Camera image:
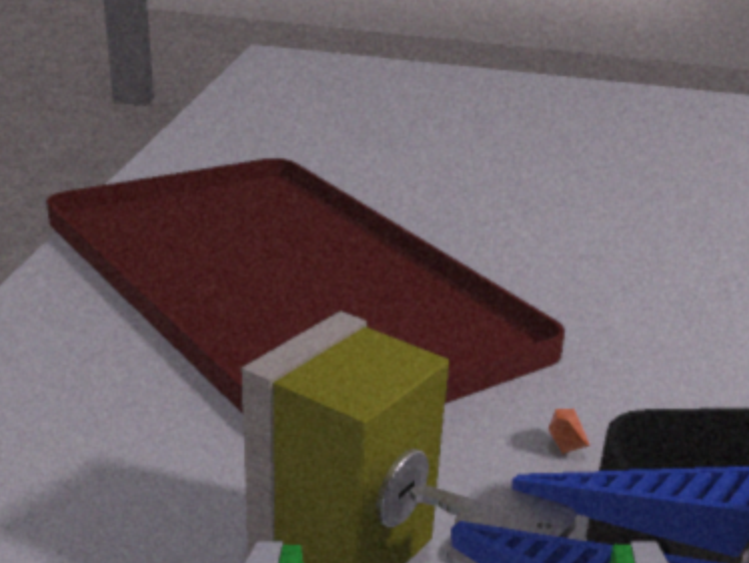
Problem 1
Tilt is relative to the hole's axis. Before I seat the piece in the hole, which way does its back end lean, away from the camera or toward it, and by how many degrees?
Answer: Toward the camera, by 4 degrees.
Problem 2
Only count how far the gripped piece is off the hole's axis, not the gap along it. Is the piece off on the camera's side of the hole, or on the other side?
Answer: the camera's side
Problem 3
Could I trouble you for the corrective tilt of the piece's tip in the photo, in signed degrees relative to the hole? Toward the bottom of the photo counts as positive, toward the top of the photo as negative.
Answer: -7°
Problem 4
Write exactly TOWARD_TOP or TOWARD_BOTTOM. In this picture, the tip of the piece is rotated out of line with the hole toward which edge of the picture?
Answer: TOWARD_BOTTOM
